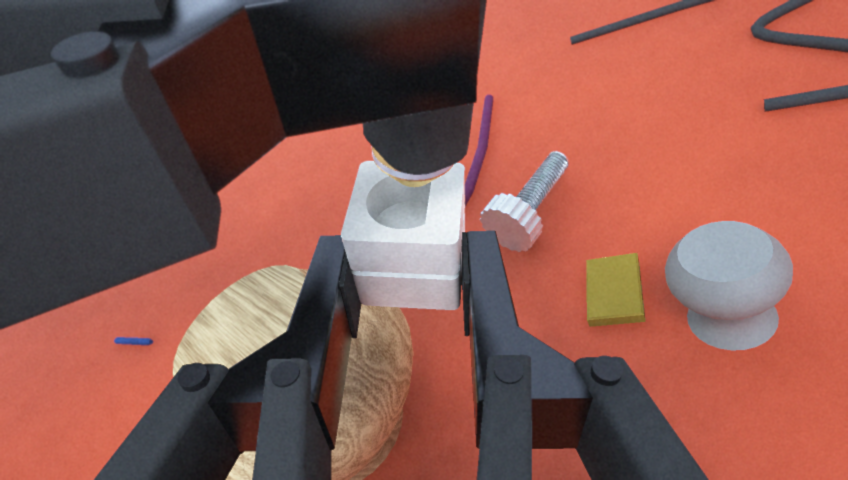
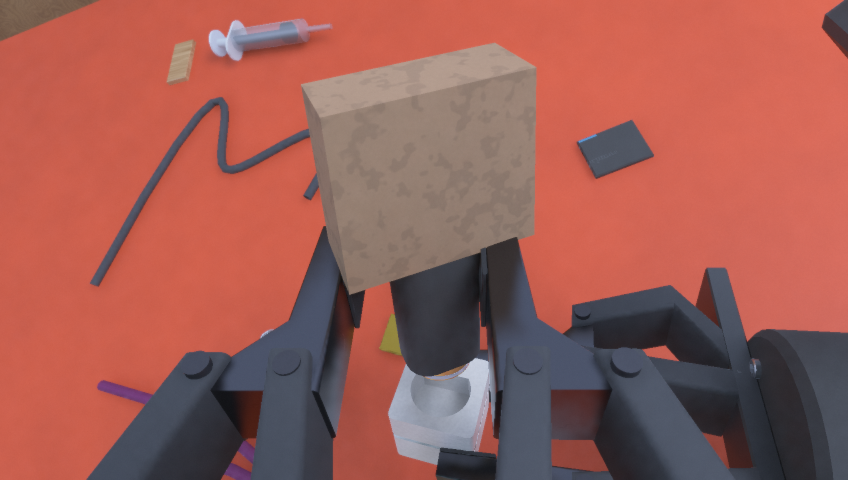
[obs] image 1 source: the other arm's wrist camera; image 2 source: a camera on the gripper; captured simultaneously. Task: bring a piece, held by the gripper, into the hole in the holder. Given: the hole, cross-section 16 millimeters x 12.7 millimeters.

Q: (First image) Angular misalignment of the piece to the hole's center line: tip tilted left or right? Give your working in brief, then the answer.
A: Tip at (413, 174)
10 mm back along its center line: (415, 131)
If it were straight, that would be at (409, 132)
The difference has a component of 6.1 px right
At about 5.68 px/mm, that's 6.1 / 5.68 = 1.1 mm
Its rear end leans asin(1.1 / 10) = 6° that way, so its tip points left
=> left
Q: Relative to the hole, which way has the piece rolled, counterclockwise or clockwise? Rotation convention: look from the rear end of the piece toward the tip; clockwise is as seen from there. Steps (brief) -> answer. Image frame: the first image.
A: Across its tip, its midline runs from (401, 179) to (425, 170)
Matched to the hole, that would run from (399, 173) to (428, 176)
So it's rolled about 39° counterclockwise
=> counterclockwise
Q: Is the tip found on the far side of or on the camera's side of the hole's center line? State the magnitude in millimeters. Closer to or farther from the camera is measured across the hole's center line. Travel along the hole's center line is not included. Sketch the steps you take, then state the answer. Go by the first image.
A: The first image: tip at (413, 174), hole at (405, 199)
The second image: tip at (441, 367), hole at (440, 388)
Let g be the gap along the axis, d the offset away from the first image's camera, and s the offset to the right in the first image
s ≈ 2.2 mm
In the first image it looks 4.4 mm out along the axis: 0.71 g + 0.71 d - 0.01 s = 4.4
In the second image it looks 0.8 mm across the axis (right is positive): -0.99 d + 0.15 s = 0.8
Solving: g = 6.7 mm, d = -0.5 mm
=> camera's side, 0.5 mm
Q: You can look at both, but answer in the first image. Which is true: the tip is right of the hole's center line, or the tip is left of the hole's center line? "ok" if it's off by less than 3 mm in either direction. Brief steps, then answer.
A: Tip at (413, 174), hole at (405, 199)
Gap along the axis ≈ 6.7 mm
Pushed straight in, it lands at (416, 199)
Its miss has a component of 11.0 px right
Scale that way ≈ 4.98 px/mm
Offset = 11.0 / 4.98 = 2.2 mm
=> ok
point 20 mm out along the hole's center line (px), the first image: (394, 117)
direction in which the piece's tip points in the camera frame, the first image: [-0.04, 0.66, 0.75]
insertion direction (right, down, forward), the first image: [0.07, 0.64, 0.76]
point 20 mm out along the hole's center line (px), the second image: (436, 346)
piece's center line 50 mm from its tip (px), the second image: (428, 210)
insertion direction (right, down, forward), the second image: [0.07, 0.70, 0.71]
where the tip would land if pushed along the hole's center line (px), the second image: (442, 381)
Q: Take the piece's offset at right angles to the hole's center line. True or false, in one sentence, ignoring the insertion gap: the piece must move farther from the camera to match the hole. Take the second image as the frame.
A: False, it must not move farther from the camera.
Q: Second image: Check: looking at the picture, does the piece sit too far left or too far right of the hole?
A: Too far right
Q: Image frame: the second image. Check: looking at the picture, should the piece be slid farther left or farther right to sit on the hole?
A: Farther left
